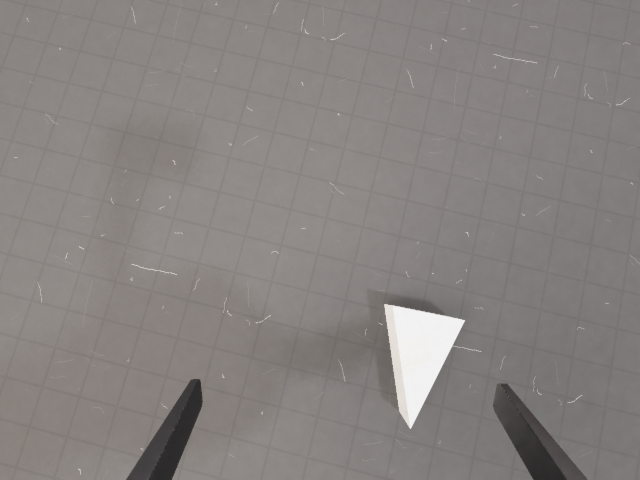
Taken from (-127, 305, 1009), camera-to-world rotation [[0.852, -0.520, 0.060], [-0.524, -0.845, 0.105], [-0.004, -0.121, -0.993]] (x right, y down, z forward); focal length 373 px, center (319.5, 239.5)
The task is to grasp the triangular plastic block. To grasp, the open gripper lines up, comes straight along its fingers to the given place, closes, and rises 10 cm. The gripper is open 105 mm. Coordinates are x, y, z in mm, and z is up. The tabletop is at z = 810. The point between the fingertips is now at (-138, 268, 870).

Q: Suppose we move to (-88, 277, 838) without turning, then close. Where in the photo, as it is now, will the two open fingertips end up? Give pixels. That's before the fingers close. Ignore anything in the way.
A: (310, 291) and (542, 294)

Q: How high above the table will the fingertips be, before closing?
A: 28 mm

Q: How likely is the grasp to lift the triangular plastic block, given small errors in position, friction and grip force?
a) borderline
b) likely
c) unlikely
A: c
